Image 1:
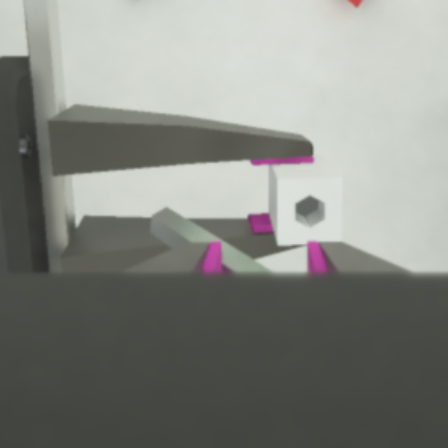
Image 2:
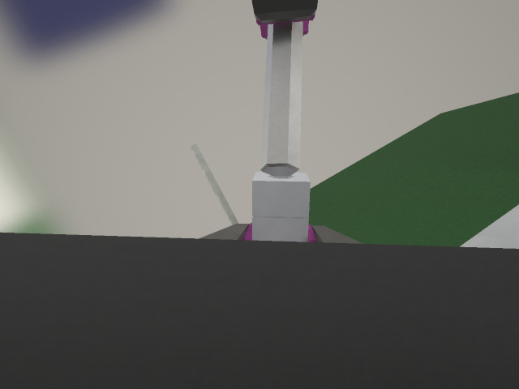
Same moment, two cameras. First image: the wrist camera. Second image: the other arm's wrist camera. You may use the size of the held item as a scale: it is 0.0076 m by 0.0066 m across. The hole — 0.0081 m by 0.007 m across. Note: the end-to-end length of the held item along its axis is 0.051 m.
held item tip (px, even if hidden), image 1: (164, 222)
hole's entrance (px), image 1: (309, 211)
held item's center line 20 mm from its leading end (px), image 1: (205, 250)
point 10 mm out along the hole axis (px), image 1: (316, 224)
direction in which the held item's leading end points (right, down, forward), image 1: [-0.47, -0.20, 0.86]
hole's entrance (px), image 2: (281, 176)
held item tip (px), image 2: (279, 171)
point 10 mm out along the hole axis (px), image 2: (281, 142)
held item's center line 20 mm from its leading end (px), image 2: (283, 79)
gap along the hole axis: 0.69 cm
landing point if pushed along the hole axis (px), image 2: (278, 206)
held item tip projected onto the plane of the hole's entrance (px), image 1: (166, 213)
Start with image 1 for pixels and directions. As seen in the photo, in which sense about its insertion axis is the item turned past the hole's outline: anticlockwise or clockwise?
clockwise
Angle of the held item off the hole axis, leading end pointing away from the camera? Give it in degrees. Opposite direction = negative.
-3
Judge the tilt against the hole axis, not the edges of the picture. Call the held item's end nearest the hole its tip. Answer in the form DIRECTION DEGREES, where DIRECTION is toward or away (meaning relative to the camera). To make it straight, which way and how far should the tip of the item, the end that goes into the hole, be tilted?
away 3
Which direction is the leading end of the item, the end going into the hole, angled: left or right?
left
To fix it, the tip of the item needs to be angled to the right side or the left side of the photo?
It needs to be angled to the right side.
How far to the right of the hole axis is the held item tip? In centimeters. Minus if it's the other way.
-3.28
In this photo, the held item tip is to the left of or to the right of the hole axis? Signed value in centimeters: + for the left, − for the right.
3.28
